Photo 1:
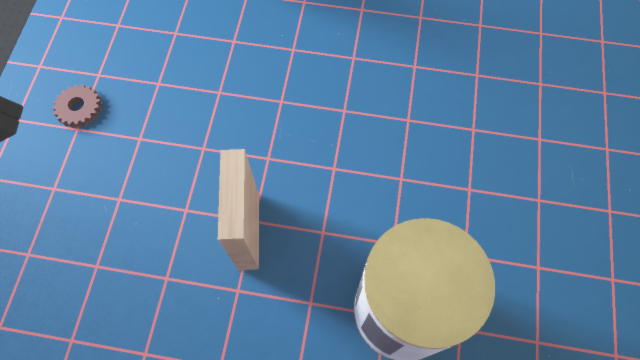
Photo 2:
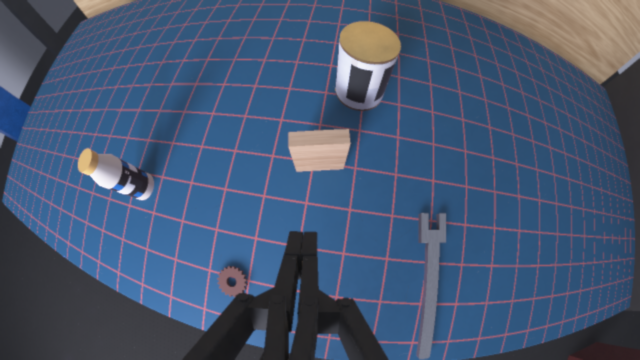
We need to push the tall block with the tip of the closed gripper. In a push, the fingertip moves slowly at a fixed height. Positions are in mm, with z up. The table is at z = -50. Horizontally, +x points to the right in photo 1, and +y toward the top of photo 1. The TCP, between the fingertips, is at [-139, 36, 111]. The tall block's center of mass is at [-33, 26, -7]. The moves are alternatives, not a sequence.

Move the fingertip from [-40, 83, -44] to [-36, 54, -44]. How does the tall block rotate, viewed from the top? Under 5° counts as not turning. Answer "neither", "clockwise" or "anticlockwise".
neither

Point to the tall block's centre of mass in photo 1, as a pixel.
[241, 213]

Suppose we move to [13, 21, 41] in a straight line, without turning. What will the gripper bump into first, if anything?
Nothing

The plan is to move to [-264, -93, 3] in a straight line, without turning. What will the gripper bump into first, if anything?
Nothing

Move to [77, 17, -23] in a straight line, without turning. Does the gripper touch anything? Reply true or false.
true

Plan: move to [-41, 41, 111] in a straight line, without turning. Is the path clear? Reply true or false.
true
